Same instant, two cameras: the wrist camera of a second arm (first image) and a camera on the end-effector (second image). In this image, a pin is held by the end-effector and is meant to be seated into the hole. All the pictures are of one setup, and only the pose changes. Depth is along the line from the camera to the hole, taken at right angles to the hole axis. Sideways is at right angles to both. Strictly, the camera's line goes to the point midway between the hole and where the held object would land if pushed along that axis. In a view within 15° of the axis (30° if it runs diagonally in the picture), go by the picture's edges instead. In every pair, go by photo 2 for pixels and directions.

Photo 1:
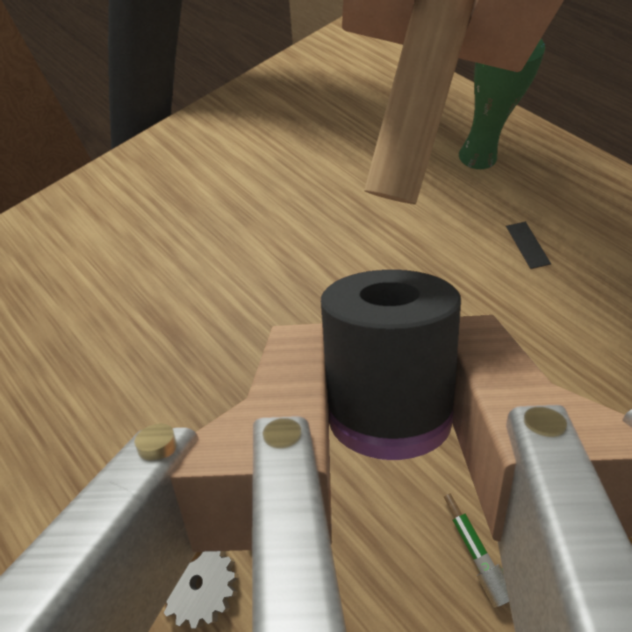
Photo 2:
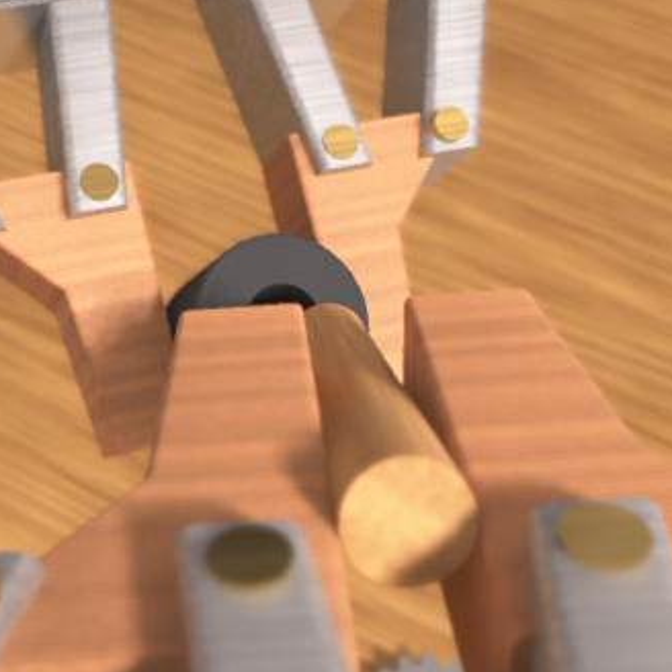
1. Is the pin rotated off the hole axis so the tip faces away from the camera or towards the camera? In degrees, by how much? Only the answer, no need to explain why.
21° away
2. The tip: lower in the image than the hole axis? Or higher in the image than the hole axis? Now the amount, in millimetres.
3.5 mm lower
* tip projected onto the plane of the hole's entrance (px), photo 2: (287,355)
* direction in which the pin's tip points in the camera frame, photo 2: [0.02, -0.17, 0.99]

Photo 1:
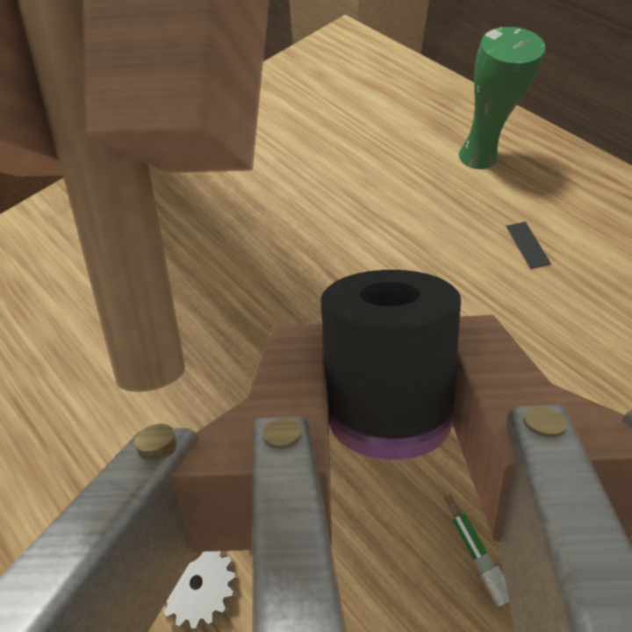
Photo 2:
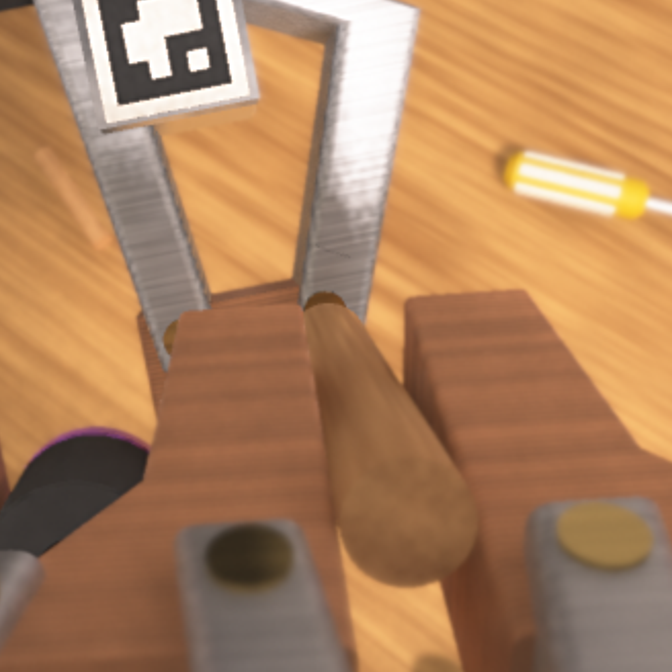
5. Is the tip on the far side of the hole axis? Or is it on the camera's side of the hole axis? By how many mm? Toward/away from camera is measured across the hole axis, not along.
24.8 mm to the camera's side
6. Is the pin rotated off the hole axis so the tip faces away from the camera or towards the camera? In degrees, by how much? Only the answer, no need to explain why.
2° towards
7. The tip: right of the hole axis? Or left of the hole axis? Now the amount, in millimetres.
24.5 mm right
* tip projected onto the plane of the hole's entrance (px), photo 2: (327,340)
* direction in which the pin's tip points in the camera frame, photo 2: [0.02, -0.17, 0.99]

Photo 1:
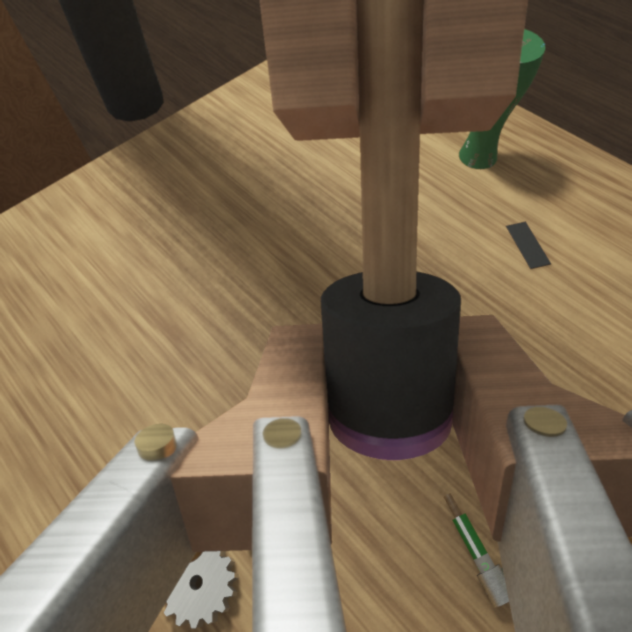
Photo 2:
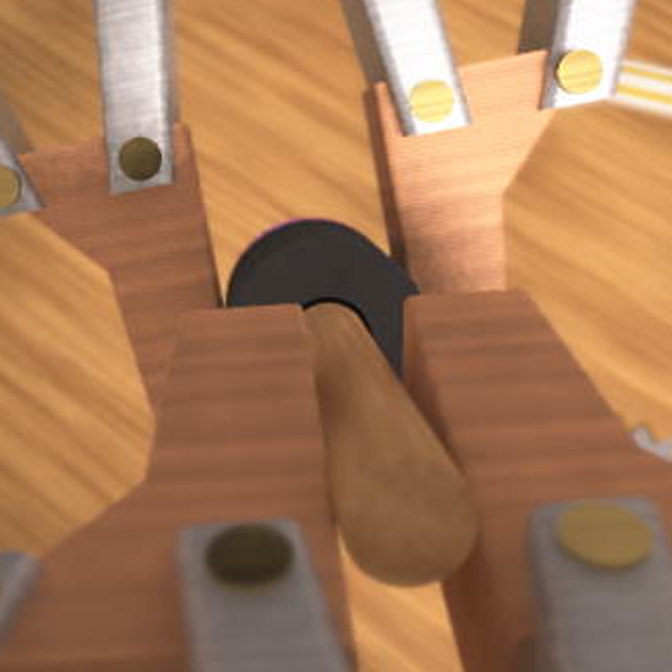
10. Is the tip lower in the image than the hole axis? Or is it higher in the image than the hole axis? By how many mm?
0.0 mm
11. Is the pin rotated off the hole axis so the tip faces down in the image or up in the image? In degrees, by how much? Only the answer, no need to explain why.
0°
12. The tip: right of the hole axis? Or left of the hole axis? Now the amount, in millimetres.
0.0 mm
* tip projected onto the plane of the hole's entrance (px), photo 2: (327,340)
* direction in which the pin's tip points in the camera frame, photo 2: [0.02, -0.17, 0.99]

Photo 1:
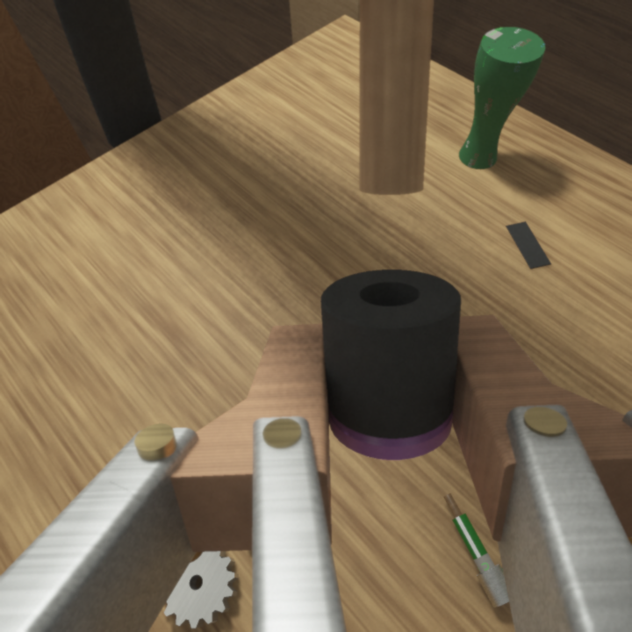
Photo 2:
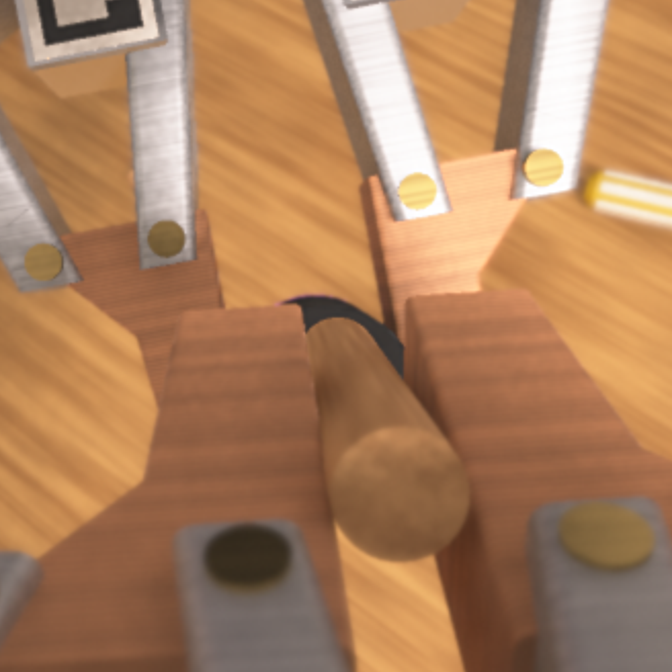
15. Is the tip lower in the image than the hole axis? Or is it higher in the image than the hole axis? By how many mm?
6.4 mm higher
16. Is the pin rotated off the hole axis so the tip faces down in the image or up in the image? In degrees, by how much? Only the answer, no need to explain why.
2° up
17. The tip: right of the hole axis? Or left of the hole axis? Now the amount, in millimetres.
0.6 mm left
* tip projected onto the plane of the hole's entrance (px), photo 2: (323,338)
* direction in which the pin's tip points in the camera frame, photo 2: [0.05, -0.11, 0.99]

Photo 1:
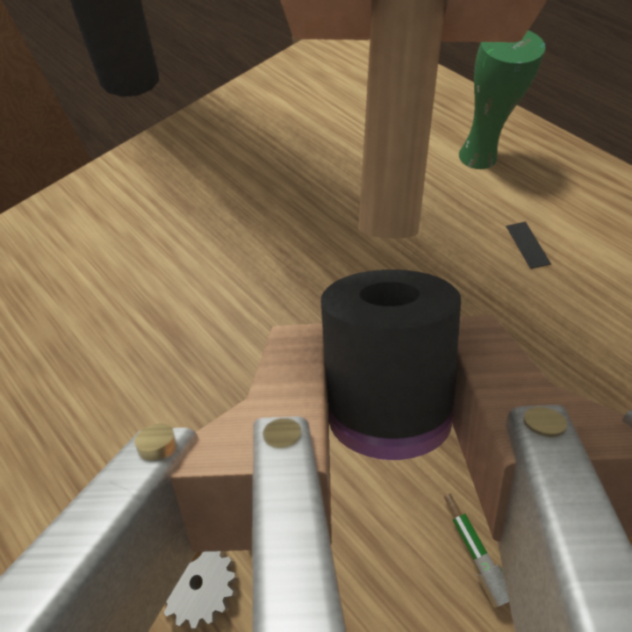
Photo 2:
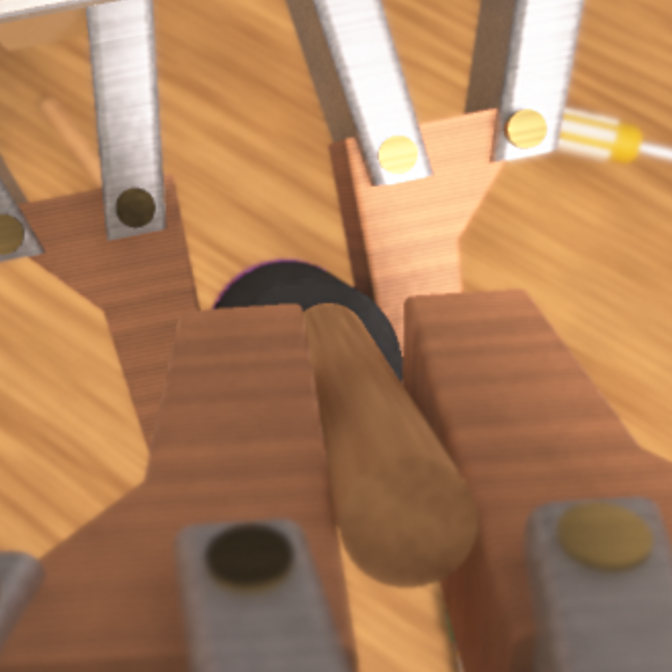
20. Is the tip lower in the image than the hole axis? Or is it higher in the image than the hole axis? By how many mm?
5.3 mm higher
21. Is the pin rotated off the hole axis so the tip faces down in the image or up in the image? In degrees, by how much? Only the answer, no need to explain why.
2° up
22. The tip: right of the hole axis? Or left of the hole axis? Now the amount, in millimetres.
0.2 mm left
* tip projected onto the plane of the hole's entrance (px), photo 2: (310,323)
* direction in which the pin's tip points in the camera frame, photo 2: [0.02, -0.17, 0.99]

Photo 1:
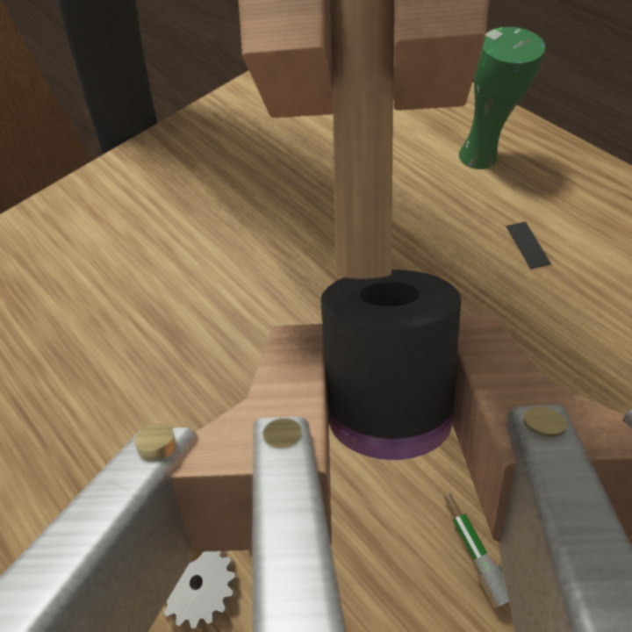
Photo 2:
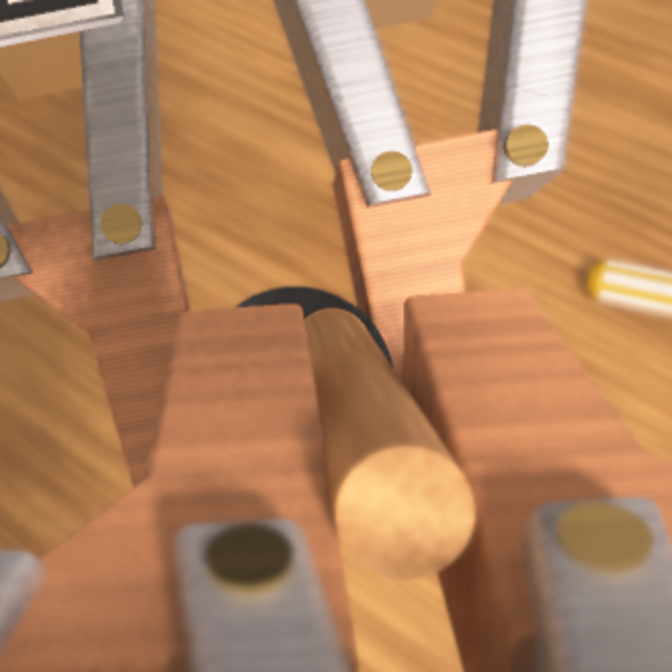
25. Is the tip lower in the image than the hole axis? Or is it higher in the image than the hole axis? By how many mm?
3.8 mm higher
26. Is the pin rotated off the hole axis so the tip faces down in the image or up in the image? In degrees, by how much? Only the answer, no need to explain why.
11° up
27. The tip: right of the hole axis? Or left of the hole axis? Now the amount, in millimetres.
3.3 mm right
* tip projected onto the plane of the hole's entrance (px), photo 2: (327,346)
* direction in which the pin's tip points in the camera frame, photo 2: [0.03, -0.14, 0.99]
